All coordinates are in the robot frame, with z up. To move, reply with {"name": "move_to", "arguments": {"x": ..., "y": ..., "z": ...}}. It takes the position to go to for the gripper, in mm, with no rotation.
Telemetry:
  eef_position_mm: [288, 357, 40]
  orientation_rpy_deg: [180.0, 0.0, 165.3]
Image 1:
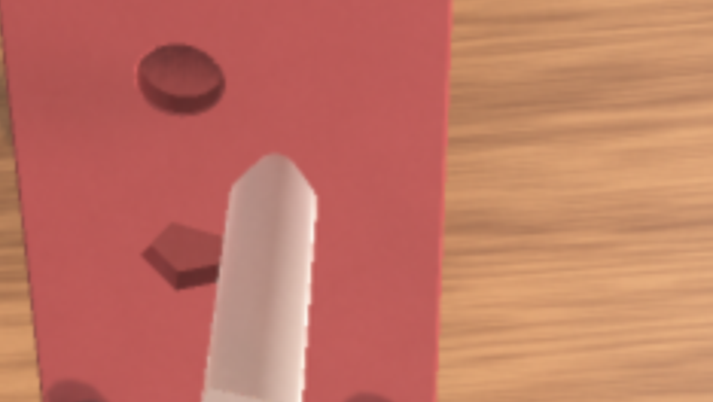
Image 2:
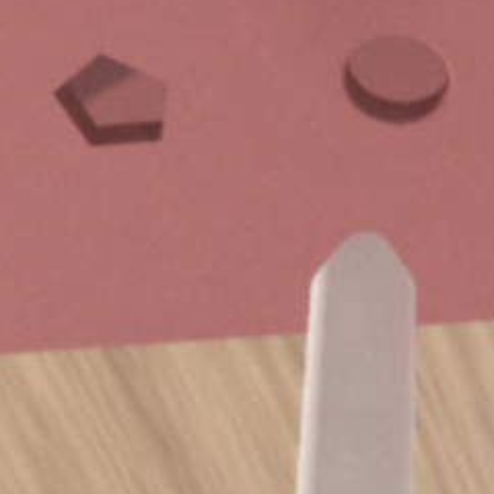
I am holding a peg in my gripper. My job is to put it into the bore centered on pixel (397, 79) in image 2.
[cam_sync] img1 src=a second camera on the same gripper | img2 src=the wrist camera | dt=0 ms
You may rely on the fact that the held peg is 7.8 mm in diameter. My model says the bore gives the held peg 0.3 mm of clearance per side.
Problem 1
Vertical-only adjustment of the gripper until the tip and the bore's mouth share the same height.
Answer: {"name": "move_to", "arguments": {"x": 288, "y": 357, "z": 32}}

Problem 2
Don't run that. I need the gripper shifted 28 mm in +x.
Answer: {"name": "move_to", "arguments": {"x": 316, "y": 357, "z": 40}}
